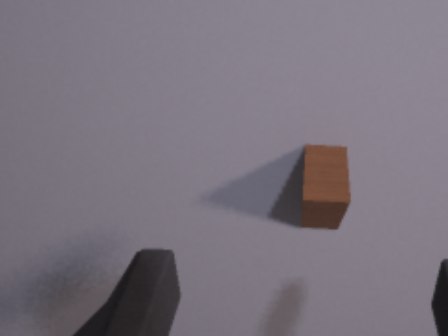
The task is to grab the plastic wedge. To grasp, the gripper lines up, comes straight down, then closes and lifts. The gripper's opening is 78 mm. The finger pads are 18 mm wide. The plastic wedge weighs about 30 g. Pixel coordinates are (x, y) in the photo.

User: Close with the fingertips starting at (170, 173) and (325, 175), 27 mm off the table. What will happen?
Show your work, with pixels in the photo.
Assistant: Way in: a finger hits the plastic wedge at (327, 197).
Answer: A finger hits the plastic wedge on the way in.
